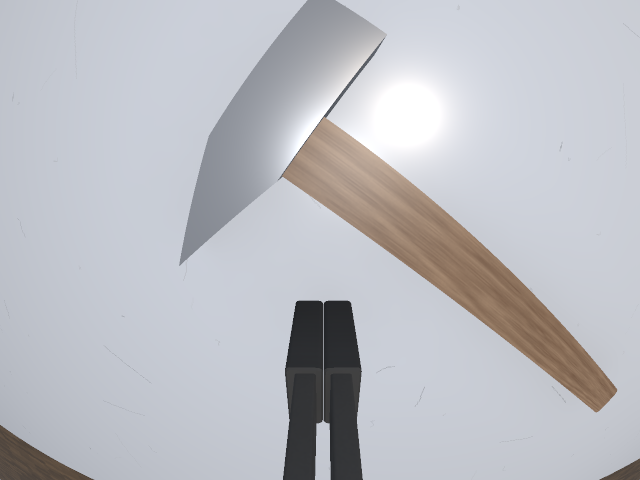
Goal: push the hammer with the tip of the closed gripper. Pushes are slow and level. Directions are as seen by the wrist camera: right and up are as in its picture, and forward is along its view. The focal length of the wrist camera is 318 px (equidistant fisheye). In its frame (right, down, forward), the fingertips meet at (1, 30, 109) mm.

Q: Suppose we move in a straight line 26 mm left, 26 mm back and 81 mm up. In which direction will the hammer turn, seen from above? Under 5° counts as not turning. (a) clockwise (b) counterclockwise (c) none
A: a
